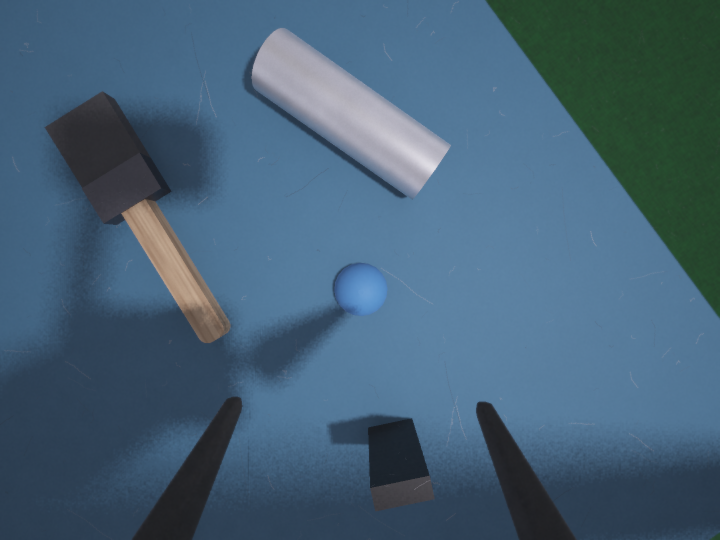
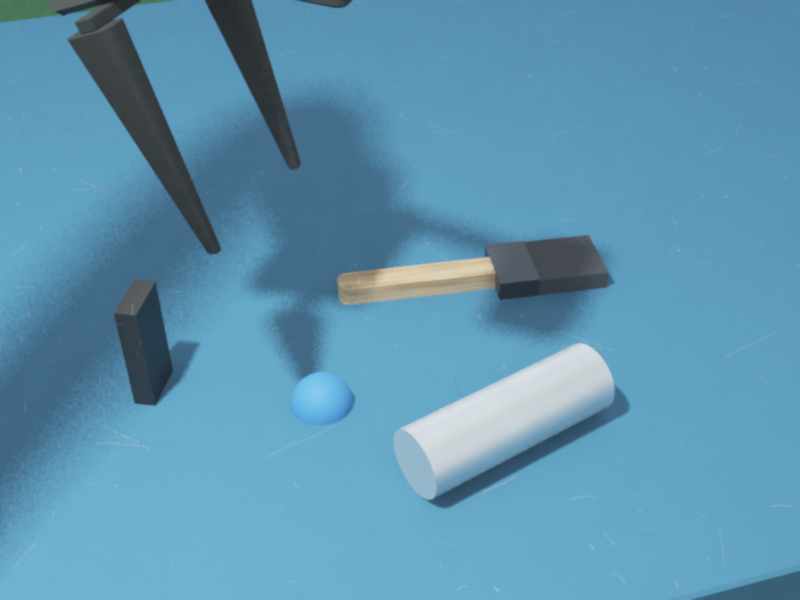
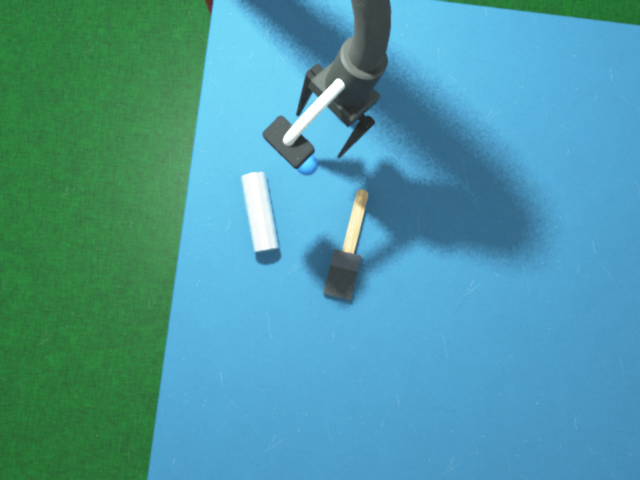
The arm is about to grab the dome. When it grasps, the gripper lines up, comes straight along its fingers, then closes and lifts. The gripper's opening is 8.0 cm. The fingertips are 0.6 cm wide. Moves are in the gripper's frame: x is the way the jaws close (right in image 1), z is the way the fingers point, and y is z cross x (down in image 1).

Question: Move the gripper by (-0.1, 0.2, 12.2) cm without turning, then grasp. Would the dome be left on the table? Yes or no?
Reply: Yes

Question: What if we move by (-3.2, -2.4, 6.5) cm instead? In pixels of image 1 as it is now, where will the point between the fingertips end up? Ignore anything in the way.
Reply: (294, 266)

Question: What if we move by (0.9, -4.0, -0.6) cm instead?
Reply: (390, 310)

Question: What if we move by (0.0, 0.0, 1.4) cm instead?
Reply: (359, 378)

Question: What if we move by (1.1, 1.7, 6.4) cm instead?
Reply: (380, 341)
